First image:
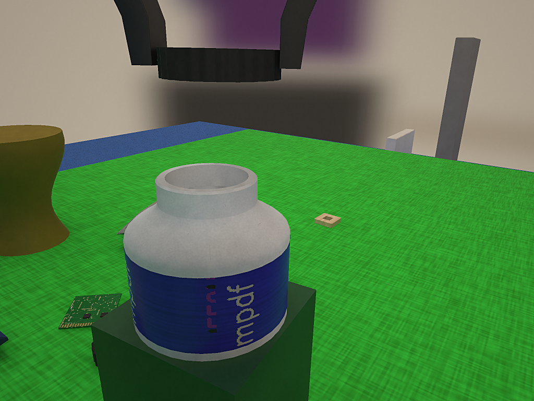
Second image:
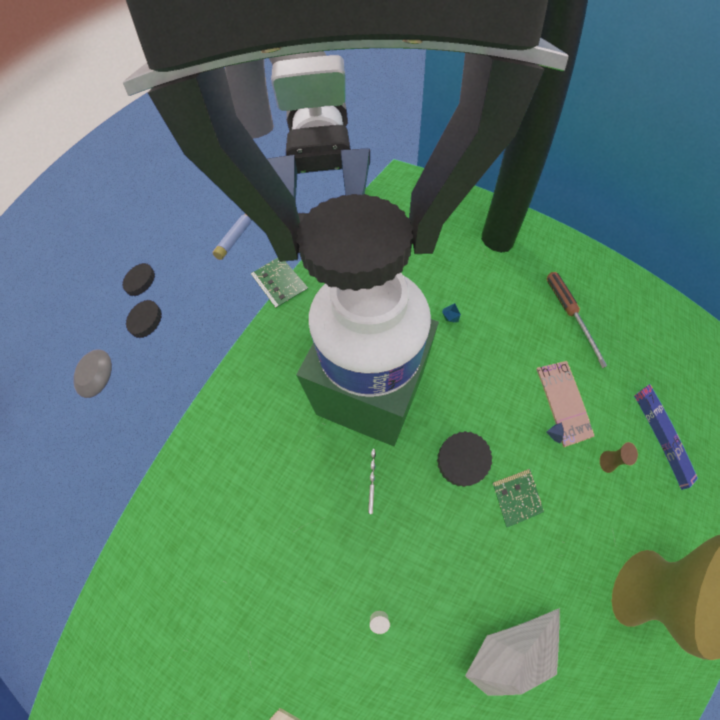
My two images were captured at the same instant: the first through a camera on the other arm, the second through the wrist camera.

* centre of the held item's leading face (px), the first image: [220, 78]
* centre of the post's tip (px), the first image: [207, 175]
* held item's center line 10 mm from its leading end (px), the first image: [220, 52]
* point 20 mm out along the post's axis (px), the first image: [205, 130]
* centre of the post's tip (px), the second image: [369, 289]
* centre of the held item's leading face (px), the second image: [355, 247]
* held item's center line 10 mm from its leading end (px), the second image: [354, 231]
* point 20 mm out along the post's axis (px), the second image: [368, 266]
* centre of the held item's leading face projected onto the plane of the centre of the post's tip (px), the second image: [358, 299]
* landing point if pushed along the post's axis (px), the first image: [223, 172]

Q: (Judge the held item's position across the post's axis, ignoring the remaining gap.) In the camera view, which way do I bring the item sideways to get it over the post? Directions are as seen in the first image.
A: To the left

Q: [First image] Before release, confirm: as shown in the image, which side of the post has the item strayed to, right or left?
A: Right

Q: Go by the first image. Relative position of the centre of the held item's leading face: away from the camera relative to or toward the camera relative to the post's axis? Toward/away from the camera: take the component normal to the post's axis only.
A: away
